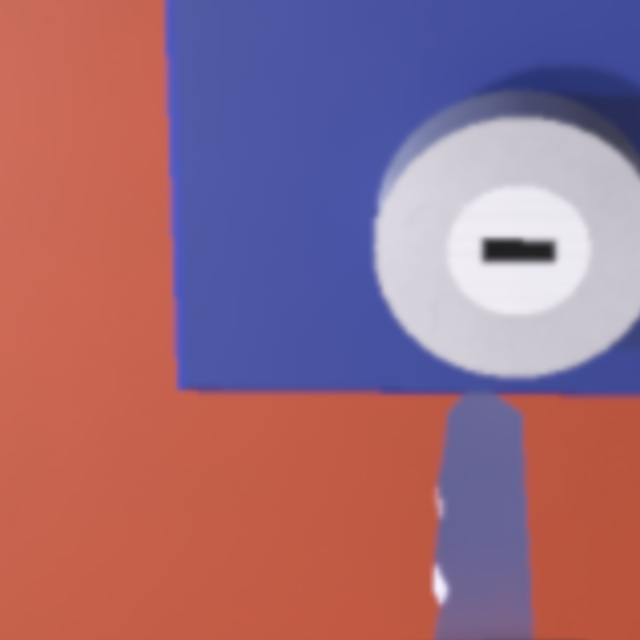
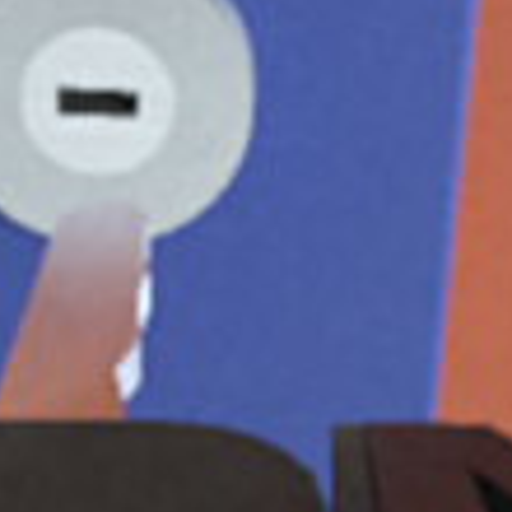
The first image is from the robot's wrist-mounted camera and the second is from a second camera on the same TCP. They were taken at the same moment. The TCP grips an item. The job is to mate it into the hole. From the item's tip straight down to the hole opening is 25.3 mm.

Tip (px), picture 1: (478, 404)
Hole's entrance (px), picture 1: (518, 250)
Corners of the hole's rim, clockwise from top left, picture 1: (481, 237), (557, 238), (556, 264), (480, 262)
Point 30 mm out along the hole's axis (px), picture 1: (534, 426)
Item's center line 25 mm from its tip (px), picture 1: (481, 611)
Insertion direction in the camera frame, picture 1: [-0.05, -0.38, 0.93]
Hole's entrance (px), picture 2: (97, 102)
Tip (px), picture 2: (115, 216)
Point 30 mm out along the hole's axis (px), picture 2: (43, 254)
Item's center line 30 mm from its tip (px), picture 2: (56, 449)
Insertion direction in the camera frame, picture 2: [0.00, -0.34, 0.94]
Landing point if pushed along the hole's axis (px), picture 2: (147, 94)
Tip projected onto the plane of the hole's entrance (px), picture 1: (472, 259)

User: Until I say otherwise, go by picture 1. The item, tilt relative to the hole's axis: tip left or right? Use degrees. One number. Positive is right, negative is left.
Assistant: 1

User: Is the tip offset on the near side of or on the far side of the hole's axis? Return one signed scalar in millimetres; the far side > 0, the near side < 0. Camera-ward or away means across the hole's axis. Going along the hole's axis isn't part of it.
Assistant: 0.5

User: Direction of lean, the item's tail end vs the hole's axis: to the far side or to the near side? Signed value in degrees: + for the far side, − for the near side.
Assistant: 2

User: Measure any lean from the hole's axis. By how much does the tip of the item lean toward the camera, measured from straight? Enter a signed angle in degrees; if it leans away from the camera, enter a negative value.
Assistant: 2°

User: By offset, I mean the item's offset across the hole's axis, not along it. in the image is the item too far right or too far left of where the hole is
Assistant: too far left

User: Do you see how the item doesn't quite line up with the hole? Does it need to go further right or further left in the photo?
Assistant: It needs to go further right.

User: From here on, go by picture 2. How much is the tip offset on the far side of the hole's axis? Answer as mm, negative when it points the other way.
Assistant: -1.9

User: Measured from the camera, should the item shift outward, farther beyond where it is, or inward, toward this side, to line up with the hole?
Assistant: Outward
